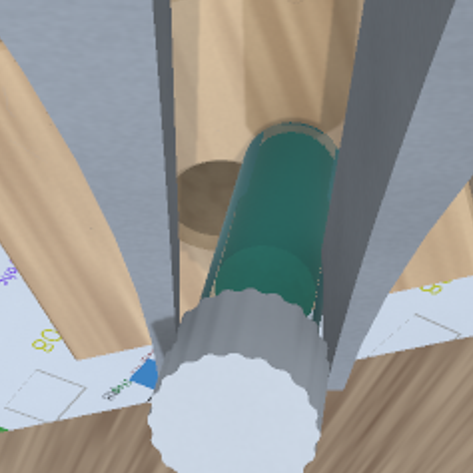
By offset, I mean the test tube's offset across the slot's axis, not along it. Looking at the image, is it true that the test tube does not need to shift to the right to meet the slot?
Yes
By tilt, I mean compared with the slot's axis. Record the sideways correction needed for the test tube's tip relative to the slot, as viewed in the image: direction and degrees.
Left, 7°
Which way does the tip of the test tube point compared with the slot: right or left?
Right
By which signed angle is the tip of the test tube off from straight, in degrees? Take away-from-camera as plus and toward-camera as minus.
+20°
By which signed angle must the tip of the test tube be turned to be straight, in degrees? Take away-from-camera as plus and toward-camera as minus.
-20°
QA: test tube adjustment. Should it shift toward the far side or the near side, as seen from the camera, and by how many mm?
Far side, 11 mm
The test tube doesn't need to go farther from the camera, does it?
Yes, it does.
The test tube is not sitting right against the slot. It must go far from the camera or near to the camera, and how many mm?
Far from the camera, by 11 mm.
